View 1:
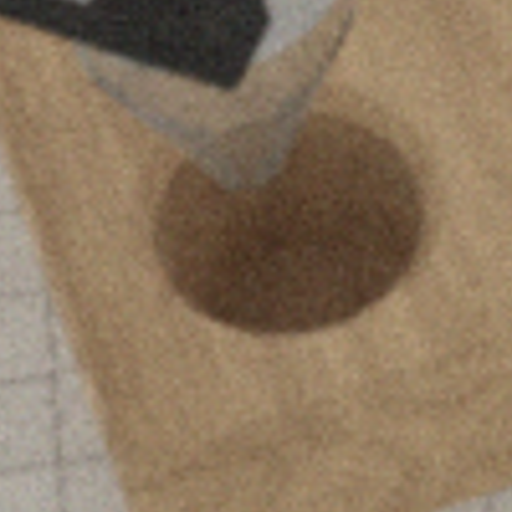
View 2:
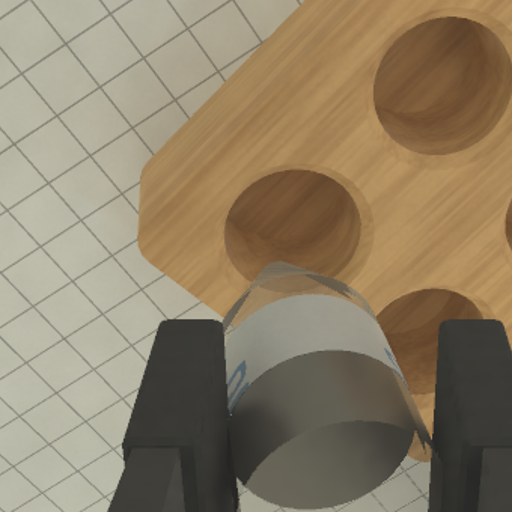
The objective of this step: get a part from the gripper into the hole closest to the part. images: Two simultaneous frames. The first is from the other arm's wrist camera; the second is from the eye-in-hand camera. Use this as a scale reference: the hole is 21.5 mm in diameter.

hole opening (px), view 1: [286, 208]
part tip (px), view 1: [246, 162]
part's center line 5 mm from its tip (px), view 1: [237, 121]
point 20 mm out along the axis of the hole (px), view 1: [257, 56]
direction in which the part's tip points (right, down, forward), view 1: [0.08, 0.61, 0.78]
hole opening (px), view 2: [294, 238]
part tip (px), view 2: [277, 277]
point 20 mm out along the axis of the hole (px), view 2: [314, 306]
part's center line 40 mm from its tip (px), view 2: [330, 459]
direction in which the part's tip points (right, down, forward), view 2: [-0.19, -0.40, 0.90]
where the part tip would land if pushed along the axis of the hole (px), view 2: [268, 240]
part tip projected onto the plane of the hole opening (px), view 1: [264, 248]

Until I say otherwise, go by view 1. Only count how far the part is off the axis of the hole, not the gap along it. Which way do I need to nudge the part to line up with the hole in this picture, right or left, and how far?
Right, 2.3 mm

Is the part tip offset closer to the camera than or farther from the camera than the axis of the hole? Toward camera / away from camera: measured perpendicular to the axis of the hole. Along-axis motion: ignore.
closer

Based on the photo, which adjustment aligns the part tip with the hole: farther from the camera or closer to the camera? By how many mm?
farther, 3.3 mm

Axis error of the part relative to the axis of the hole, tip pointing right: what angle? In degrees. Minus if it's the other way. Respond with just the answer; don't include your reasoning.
0.6
